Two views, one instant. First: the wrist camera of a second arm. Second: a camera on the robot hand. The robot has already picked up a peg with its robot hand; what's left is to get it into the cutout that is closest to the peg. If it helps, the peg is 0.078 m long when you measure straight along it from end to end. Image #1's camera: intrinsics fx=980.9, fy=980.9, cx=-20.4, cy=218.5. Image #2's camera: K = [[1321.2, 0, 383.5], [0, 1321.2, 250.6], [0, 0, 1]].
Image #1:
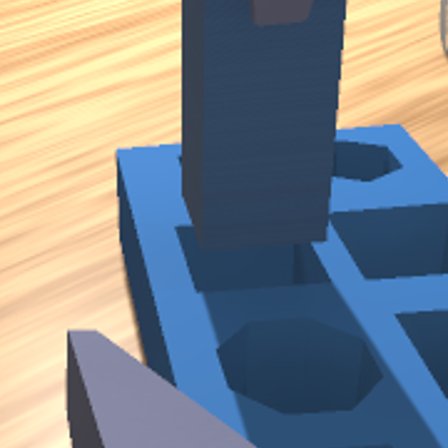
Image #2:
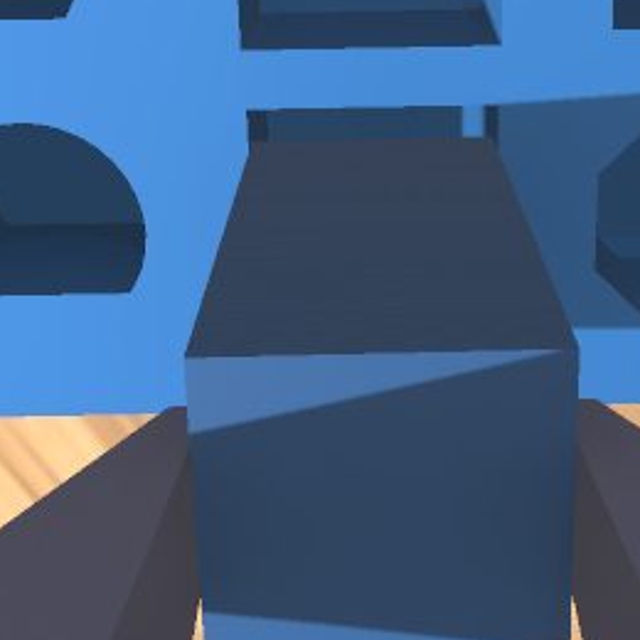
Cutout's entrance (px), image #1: (248, 252)
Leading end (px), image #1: (250, 216)
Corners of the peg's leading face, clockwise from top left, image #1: (181, 193), (293, 184), (326, 241), (202, 252)
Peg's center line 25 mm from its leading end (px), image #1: (252, 139)
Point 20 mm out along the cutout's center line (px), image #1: (250, 193)
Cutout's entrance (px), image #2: (375, 227)
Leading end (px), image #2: (374, 252)
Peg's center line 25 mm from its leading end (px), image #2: (377, 314)
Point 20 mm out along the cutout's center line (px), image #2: (375, 269)
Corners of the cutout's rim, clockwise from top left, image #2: (246, 109), (498, 104), (496, 338), (258, 343)
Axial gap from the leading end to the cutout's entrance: 12 mm
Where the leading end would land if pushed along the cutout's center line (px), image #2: (374, 227)
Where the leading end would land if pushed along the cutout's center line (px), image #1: (248, 252)
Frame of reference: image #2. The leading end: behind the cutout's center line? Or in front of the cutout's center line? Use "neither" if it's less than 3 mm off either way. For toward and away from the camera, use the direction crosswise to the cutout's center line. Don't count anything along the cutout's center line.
neither
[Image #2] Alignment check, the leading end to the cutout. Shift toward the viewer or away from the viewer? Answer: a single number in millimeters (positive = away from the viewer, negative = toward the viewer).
0
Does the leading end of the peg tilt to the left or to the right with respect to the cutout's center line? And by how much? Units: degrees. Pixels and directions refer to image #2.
0°
